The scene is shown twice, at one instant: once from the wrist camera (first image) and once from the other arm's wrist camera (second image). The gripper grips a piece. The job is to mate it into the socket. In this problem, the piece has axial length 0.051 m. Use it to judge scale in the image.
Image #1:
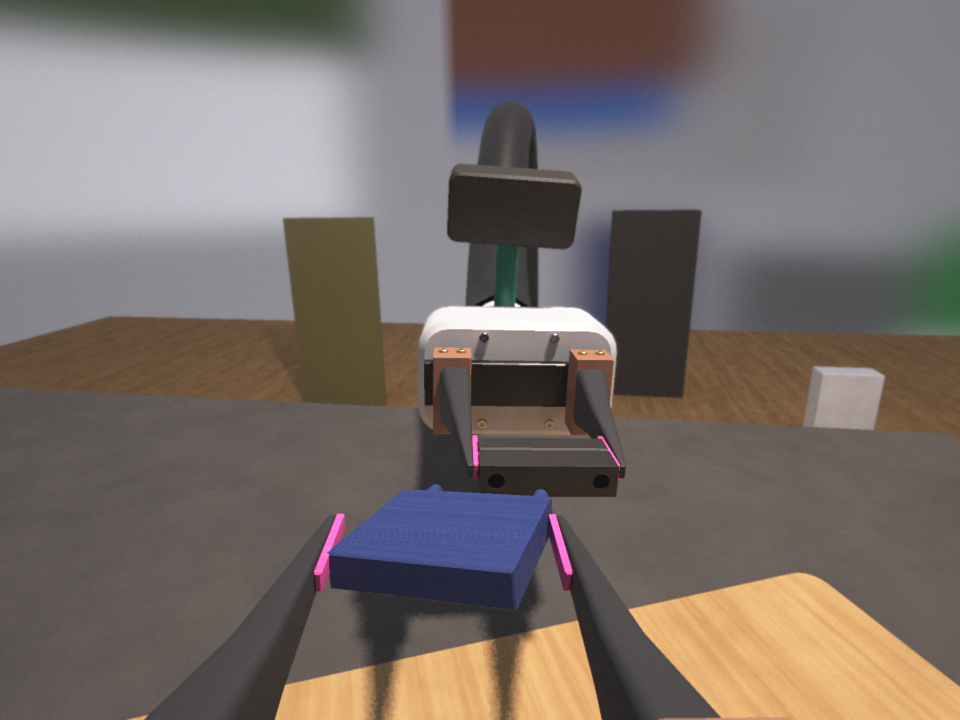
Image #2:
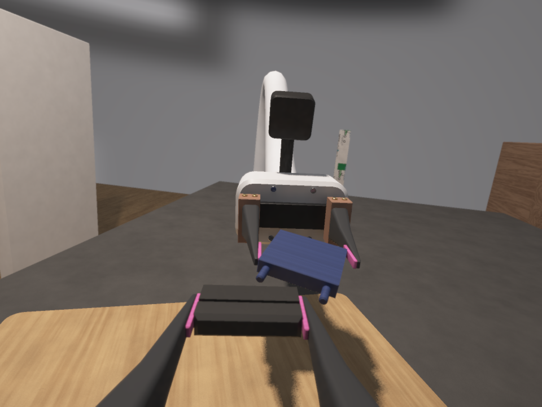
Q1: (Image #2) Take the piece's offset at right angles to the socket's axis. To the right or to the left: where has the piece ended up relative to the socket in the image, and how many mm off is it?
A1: To the right, 19.6 mm
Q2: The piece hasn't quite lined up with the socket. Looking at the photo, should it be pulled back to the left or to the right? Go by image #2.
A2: It should be pulled back to the left.
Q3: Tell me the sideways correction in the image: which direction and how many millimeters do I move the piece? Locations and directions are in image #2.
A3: Left, 19.6 mm
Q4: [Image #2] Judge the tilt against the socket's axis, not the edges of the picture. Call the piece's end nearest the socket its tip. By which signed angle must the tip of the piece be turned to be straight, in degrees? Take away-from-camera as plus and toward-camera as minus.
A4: -4°
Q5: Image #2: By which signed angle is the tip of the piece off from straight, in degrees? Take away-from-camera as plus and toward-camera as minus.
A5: +4°
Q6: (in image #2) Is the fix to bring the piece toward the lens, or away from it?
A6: Toward the lens, 2.2 mm.
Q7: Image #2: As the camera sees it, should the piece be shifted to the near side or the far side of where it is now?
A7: the near side
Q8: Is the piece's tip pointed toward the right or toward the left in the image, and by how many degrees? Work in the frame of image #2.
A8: Toward the left, 21°
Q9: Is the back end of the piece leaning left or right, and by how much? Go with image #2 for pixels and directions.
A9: Right, 21°
